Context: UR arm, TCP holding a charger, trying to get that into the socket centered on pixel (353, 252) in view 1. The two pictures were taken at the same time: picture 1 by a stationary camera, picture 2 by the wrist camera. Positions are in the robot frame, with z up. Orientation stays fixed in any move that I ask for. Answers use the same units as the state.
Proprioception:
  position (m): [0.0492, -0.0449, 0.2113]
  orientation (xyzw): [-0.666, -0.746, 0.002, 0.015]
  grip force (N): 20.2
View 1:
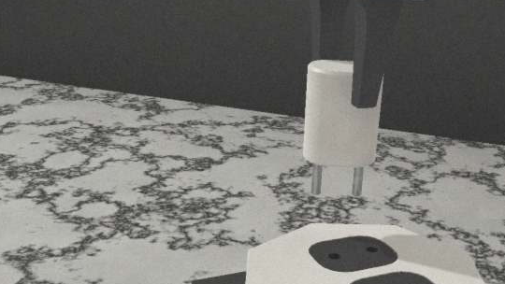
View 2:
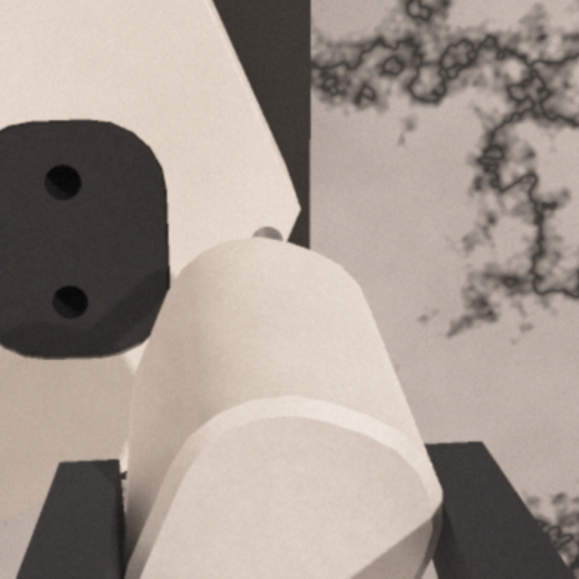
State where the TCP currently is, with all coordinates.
[0.0492, -0.0449, 0.2113]
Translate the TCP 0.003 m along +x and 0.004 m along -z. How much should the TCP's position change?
[0.0030, 0.0000, -0.0040]
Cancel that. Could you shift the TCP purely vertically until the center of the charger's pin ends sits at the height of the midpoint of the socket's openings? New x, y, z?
[0.0492, -0.0449, 0.1934]
